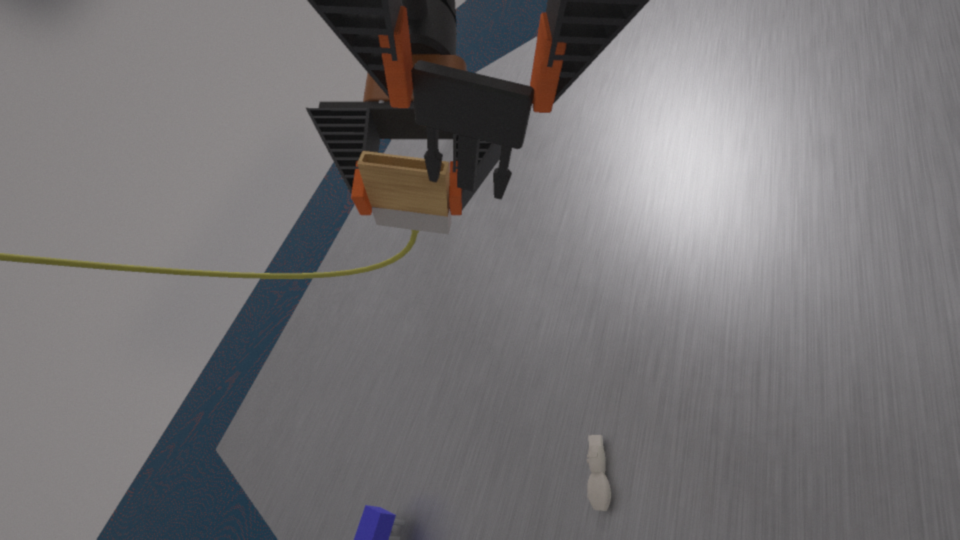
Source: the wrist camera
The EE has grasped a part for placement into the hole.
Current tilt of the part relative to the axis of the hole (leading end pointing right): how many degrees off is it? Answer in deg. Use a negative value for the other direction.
-2
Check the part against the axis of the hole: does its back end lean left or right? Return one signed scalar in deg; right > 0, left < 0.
2
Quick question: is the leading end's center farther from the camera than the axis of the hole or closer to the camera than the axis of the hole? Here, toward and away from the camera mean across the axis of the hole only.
Closer
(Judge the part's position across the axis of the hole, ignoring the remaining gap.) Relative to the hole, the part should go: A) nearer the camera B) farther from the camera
B
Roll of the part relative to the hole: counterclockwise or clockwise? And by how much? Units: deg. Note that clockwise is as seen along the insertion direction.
Clockwise, 8°
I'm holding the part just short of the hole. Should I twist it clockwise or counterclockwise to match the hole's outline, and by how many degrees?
Counterclockwise, 8 degrees.
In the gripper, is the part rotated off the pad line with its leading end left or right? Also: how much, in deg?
Left, 2°
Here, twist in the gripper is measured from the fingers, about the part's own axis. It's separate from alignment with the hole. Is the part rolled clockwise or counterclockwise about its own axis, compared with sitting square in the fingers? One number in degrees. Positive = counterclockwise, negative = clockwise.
-16
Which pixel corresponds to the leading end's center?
(466, 186)
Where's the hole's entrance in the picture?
(403, 162)
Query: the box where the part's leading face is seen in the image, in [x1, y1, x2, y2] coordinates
[428, 174, 504, 200]
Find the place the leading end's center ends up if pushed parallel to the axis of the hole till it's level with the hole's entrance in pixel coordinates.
(466, 190)
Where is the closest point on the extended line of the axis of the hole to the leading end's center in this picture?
(402, 158)
